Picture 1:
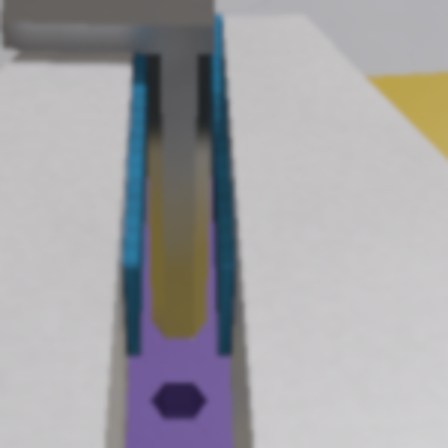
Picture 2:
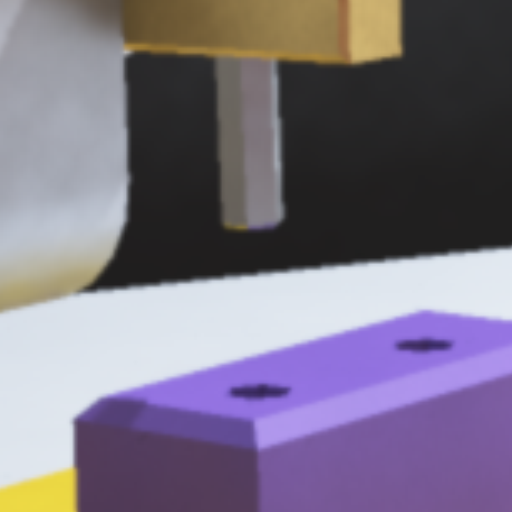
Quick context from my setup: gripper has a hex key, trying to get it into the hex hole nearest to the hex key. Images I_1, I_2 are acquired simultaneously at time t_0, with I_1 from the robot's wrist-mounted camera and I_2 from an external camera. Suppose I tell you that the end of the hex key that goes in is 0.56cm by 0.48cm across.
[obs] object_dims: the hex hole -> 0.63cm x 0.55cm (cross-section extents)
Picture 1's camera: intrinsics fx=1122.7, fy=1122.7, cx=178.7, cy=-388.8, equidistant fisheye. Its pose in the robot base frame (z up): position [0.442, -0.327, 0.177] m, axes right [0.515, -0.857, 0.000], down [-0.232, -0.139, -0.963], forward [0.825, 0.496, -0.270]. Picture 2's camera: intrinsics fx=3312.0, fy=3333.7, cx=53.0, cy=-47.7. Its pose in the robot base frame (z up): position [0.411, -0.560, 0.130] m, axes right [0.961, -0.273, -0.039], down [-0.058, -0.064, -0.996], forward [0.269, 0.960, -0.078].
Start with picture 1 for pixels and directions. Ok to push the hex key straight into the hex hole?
Yes. It's lined up and straight, so push it straight in.
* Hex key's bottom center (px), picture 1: x=179, y=322
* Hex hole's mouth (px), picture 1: x=179, y=400
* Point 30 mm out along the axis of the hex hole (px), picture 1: x=179, y=224
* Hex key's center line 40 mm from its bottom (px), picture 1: x=179, y=17
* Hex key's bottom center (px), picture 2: x=252, y=224
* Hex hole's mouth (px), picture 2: x=258, y=391
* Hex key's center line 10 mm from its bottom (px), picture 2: x=248, y=110
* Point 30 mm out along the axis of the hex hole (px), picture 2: x=246, y=48
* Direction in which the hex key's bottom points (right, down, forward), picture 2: [0.04, 1.00, 0.08]
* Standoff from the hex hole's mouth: 15 mm
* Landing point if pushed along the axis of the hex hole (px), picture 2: x=258, y=391
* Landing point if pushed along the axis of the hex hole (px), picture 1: x=179, y=400

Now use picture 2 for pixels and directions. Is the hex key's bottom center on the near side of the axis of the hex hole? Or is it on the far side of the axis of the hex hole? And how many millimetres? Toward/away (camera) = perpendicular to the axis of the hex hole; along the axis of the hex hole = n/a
0 mm
